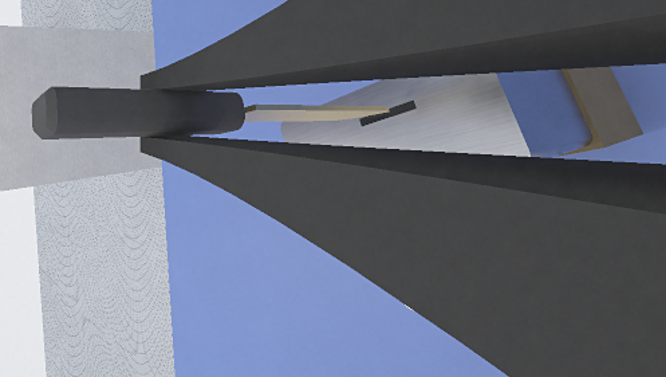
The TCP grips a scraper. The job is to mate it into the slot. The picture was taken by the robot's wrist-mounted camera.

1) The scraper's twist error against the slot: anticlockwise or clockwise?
The twist error is clockwise.
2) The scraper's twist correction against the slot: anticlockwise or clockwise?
The twist correction is anticlockwise.
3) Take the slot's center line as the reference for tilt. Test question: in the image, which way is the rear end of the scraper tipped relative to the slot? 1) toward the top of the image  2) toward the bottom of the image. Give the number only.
1
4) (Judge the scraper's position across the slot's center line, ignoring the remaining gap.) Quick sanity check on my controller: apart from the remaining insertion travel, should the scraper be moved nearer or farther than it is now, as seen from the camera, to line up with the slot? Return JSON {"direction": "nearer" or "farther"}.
{"direction": "farther"}
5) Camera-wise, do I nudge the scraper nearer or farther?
farther
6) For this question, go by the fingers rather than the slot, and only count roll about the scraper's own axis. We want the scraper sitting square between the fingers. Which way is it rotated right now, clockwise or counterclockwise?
Right now it's rotated counterclockwise, by 9.8°.
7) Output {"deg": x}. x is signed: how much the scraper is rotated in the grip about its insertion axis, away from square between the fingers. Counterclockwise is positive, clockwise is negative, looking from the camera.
{"deg": 9.8}
